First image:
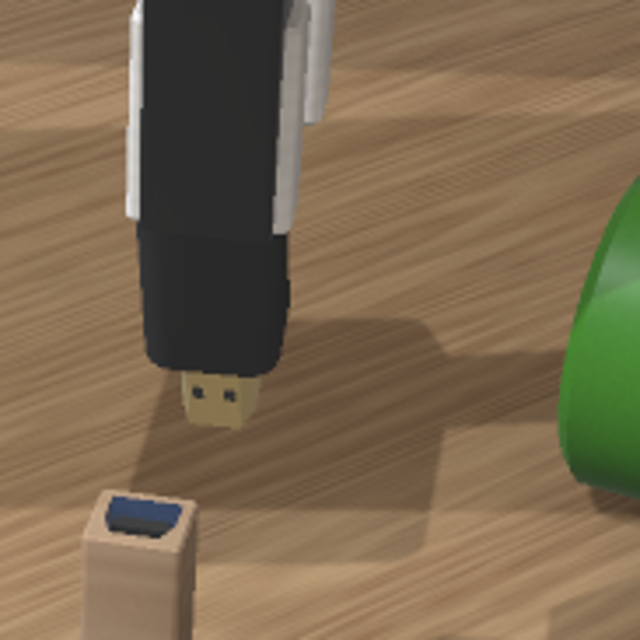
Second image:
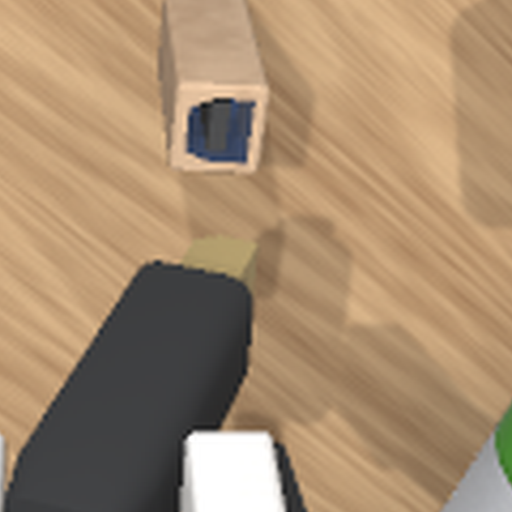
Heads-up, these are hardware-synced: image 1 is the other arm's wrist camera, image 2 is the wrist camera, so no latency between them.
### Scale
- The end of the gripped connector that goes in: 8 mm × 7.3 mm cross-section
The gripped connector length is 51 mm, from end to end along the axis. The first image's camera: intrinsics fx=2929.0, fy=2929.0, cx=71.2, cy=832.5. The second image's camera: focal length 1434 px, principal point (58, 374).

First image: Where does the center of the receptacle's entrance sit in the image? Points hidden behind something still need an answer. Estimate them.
(141, 517)
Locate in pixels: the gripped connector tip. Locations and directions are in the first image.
(220, 401)
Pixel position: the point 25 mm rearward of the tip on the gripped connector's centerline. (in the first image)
(214, 245)
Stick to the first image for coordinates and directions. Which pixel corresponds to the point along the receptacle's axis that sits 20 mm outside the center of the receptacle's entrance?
(146, 361)
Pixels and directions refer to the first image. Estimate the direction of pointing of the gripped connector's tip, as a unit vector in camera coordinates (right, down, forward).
[0.07, 0.51, 0.86]
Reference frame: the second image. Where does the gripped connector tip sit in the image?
(224, 266)
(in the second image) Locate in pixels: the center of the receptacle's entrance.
(219, 130)
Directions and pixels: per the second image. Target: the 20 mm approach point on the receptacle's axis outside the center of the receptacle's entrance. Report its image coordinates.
(235, 218)
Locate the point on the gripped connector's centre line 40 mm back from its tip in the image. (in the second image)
(102, 484)
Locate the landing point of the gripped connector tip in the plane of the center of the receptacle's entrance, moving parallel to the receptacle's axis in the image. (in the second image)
(211, 193)
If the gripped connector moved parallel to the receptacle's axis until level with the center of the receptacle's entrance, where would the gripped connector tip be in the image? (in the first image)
(214, 527)
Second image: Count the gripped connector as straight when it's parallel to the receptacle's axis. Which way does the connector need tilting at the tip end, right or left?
Left
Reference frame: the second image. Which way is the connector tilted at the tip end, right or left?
Right
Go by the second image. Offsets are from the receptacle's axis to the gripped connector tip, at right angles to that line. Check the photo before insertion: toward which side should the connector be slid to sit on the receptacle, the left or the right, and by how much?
The right, 2.1 mm
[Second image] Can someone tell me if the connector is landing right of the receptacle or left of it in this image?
It's landing left of it.
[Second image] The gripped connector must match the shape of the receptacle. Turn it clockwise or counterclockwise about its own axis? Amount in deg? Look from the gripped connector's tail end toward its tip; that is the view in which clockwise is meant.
clockwise, 2.7°
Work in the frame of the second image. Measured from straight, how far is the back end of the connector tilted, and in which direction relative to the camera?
5.6°, toward the camera
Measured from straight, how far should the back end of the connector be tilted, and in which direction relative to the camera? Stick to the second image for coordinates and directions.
5.6°, away from the camera
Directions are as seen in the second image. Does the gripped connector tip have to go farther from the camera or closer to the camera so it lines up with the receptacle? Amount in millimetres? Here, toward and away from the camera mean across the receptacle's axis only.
closer, 8.1 mm
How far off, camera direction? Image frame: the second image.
8.1 mm too far from the camera.
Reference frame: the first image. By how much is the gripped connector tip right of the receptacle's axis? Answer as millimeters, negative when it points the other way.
8.3
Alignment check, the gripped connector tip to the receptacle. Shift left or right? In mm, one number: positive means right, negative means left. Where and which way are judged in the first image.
-8.3
